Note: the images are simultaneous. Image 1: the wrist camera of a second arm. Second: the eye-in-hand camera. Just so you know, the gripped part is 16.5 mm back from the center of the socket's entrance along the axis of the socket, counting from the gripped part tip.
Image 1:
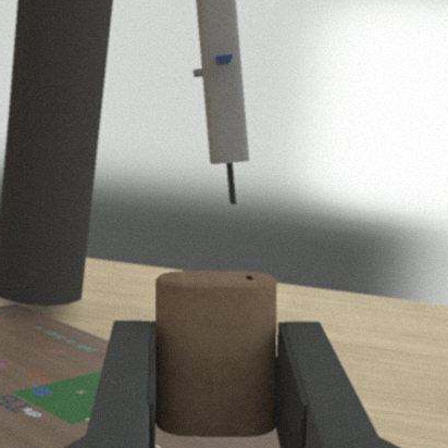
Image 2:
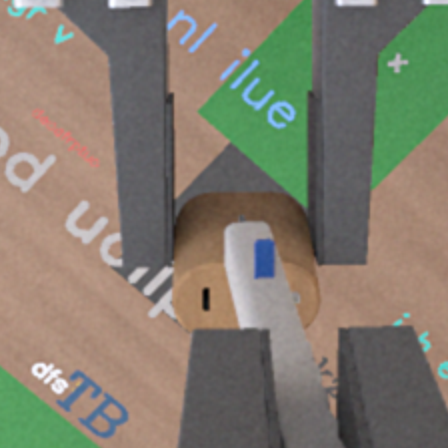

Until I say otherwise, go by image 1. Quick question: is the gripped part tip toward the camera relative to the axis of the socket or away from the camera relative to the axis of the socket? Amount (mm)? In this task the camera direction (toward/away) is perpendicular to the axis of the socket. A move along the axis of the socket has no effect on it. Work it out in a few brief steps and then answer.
Image 1: tip at [232, 203], socket at [249, 277]
Image 2: tip at [241, 227], socket at [206, 299]
Let g be the gap along the axis, d the offset away from image 1's camera, and s the offset to the right in image 1
s ≈ -3.0 mm
In image 1 it looks 12.2 mm out along the axis: 0.98 g + 0.2 d = 12.2
In image 2 it looks -10.0 mm out along the axis: 0.46 g + 0.88 d - 0.09 s = -10.0
Solving: g = 16.6 mm, d = -20.3 mm
Final answer: Toward, 20.3 mm
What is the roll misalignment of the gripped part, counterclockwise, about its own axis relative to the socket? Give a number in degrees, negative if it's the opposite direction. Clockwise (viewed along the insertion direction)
0
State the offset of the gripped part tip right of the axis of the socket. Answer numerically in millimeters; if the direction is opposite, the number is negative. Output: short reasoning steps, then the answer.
Tip at [232, 203], socket at [249, 277]
Gap along the axis ≈ 16.5 mm
Pushed straight in, it lands at [232, 301]
Its miss has a component of 16.9 px left
Scale that way ≈ 5.57 px/mm
Offset = 16.9 / 5.57 = 3.0 mm
Final answer: -3.0
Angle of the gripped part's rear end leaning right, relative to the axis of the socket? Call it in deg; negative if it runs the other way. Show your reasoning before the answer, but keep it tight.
Tip at [232, 203]
30 mm back along its center line: [217, 23]
If it were straight, that would be at [233, 22]
The difference has a component of 16.4 px left
At about 6.06 px/mm, that's 16.4 / 6.06 = 2.7 mm
Its rear end leans asin(2.7 / 30) = 5° that way, so its tip points right
Final answer: -5
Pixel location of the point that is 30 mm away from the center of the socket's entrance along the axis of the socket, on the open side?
[250, 122]
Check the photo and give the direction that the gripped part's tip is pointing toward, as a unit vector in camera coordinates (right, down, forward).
[0.09, 1.00, 0.03]
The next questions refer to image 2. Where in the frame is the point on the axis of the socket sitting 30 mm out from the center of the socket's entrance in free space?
[207, 402]
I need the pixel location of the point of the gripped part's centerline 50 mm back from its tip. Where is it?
[296, 420]
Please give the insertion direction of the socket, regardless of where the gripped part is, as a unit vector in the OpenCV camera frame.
[-0.03, -0.29, 0.96]
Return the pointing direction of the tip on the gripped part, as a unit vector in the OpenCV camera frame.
[-0.12, -0.29, 0.95]
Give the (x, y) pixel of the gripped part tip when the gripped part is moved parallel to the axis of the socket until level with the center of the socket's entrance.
[238, 182]
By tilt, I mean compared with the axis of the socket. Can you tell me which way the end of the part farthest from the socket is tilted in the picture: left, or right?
Right
